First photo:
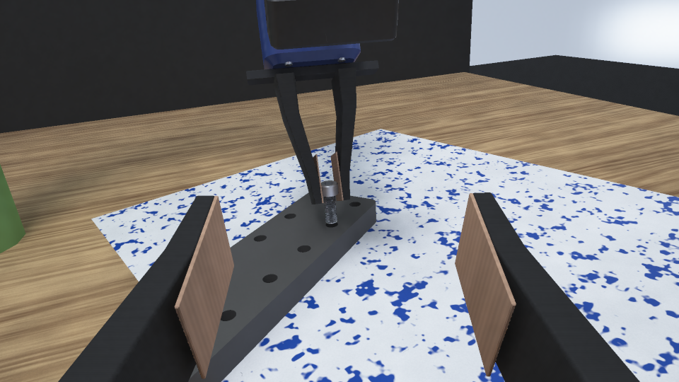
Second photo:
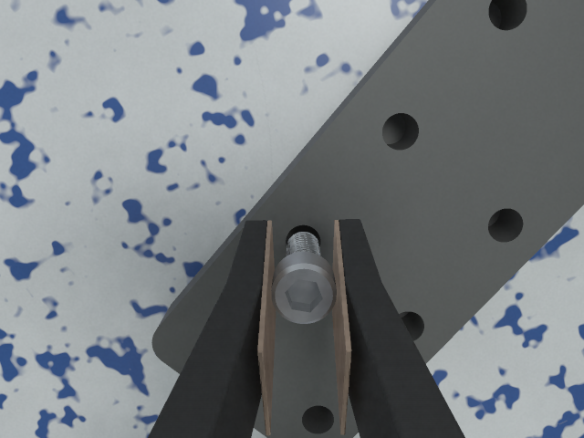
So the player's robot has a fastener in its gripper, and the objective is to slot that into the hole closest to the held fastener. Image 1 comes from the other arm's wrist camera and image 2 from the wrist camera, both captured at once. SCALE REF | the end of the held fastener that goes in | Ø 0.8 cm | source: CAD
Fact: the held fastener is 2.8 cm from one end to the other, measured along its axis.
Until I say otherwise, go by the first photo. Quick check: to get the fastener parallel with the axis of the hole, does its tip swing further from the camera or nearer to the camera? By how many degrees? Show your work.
If it were straight, the fastener would be seen about 63° from end-on
It's seen about 65° from end-on
Its rear end leans 65 - 63 = 2° further from the camera, so its tip points nearer to the camera
Final answer: 2° further
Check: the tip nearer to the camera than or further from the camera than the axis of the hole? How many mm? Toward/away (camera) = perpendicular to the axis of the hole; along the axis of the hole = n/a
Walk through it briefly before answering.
The first photo: tip at (331, 221), hole at (331, 224)
The second photo: tip at (303, 246), hole at (303, 242)
Let g be the gap along the axis, d the offset away from the first photo's camera, and s the offset to the right in the first photo
s ≈ -0.1 mm
In the first photo it looks 2.0 mm out along the axis: 0.89 g + 0.46 d = 2.0
In the second photo it looks 1.1 mm out along the axis: 0.28 g + 0.94 d - 0.2 s = 1.1
Solving: g = 2.0 mm, d = 0.6 mm
Final answer: 0.6 mm further
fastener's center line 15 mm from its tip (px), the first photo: (329, 201)
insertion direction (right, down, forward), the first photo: [0.07, 0.92, 0.39]
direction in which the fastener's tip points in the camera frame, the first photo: [0.06, 0.93, 0.35]
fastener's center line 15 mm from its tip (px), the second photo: (303, 270)
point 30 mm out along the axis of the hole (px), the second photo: (306, 287)
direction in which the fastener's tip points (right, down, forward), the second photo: [0.01, -0.27, 0.96]
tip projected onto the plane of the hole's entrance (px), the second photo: (303, 244)
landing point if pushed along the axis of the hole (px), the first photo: (331, 224)
